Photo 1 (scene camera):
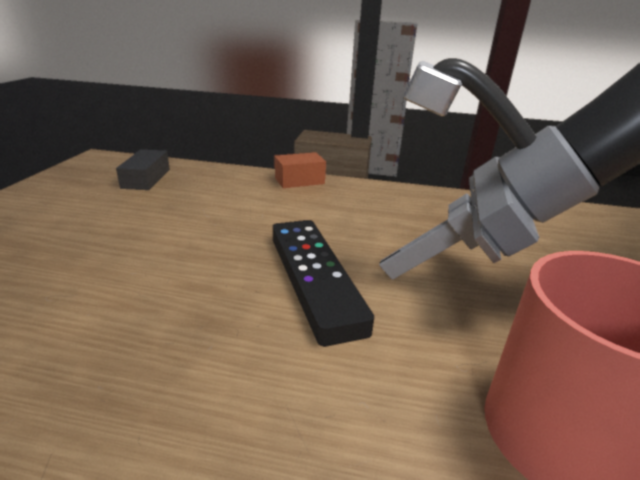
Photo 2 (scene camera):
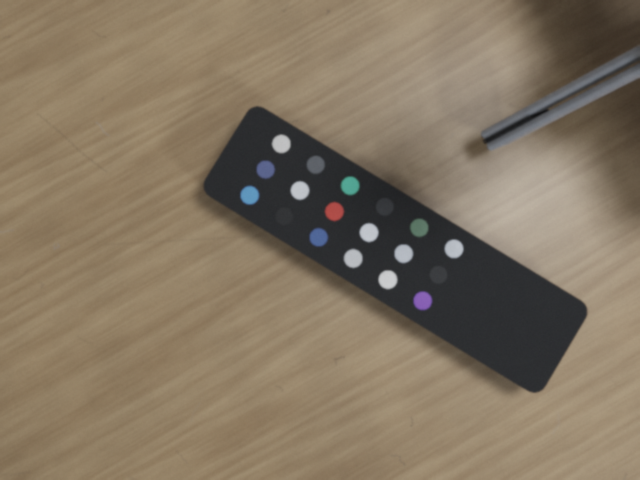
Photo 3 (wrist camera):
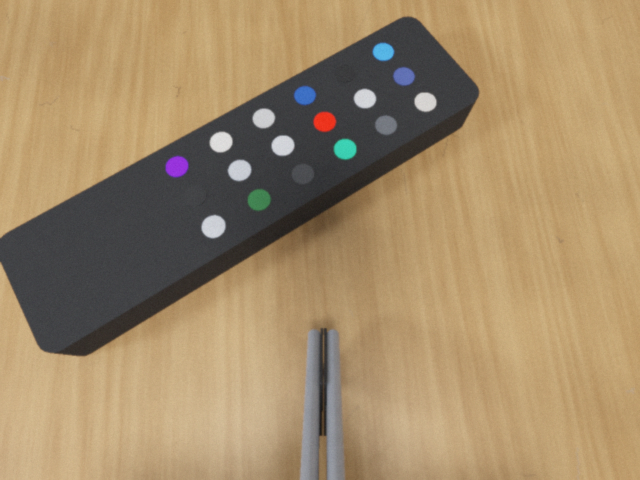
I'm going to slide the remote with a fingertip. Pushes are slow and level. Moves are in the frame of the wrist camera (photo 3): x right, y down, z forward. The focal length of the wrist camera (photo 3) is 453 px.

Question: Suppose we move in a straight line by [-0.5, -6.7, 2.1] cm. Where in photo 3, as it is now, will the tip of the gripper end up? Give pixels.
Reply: [308, 143]

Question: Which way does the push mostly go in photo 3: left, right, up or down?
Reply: up

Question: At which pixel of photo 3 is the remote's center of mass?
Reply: [254, 175]

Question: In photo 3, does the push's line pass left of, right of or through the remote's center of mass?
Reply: Right of it

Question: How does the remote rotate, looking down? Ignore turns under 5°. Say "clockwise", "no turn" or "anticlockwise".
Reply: anticlockwise

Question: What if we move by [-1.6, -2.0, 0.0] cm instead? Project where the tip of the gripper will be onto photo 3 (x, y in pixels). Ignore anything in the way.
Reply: [270, 286]

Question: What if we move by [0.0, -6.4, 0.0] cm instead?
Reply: [323, 138]
